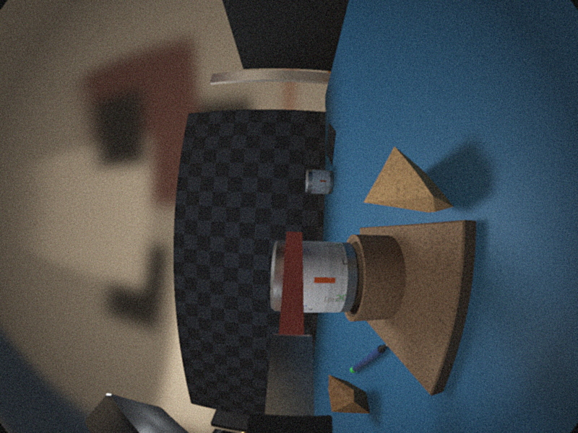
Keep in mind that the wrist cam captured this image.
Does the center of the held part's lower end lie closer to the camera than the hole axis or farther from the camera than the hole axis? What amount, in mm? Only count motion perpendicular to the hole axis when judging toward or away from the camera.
Can't tell exactly from this view: somewhere between 2.0 mm closer and 9.0 mm farther. I'd look again from closer, or from another side.

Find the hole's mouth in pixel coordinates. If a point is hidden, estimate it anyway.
(350, 277)

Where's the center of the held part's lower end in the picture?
(349, 277)

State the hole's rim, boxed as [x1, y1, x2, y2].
[342, 241, 362, 314]

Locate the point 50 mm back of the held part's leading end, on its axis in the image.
(277, 275)

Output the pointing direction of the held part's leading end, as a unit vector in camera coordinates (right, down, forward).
[1.00, 0.05, -0.01]

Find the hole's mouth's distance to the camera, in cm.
15.9 cm

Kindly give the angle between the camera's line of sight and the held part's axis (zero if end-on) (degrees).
74 deg

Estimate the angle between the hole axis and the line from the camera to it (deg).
74 deg

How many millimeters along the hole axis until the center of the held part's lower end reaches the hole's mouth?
1.2 mm

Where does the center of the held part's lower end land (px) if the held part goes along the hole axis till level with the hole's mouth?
(351, 277)

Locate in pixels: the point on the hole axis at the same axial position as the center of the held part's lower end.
(349, 277)
